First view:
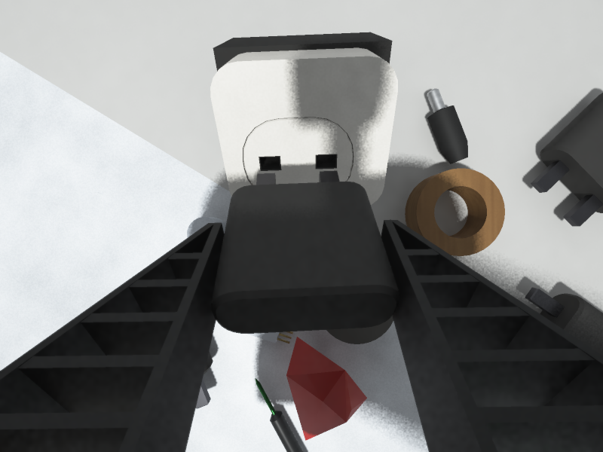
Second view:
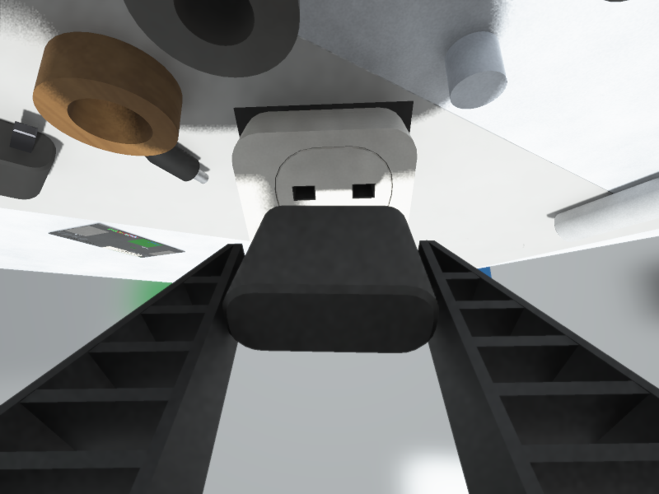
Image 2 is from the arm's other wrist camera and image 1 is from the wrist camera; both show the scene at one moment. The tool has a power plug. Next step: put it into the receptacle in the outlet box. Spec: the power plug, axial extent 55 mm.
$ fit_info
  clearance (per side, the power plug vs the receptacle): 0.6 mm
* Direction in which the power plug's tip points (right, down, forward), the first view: [-0.05, -0.70, 0.71]
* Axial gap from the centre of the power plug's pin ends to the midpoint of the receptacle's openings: 12.0 mm
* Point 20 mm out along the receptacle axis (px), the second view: x=334, y=223
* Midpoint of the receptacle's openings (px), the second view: x=333, y=192
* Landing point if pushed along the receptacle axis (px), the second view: x=334, y=192
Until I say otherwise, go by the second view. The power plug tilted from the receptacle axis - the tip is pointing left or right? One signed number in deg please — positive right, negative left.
2
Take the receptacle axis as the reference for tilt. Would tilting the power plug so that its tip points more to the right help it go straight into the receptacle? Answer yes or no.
no
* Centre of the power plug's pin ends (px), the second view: x=335, y=210
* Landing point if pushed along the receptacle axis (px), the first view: x=297, y=162
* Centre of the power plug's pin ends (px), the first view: x=297, y=176
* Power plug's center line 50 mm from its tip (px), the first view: x=305, y=296
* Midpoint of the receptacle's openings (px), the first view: x=298, y=162
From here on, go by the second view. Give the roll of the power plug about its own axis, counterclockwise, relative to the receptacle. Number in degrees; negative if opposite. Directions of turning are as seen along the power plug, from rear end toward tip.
-1
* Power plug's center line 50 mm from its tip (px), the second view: x=330, y=308
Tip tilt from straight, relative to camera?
8° away from the camera.
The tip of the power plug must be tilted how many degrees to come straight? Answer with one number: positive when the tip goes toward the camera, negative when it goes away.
+8°
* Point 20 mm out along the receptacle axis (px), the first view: x=298, y=187
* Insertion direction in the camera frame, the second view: [-0.01, -0.63, 0.78]
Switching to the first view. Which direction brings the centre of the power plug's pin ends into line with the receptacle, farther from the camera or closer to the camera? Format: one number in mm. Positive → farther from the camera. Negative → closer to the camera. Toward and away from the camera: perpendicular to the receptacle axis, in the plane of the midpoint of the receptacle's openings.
0.3
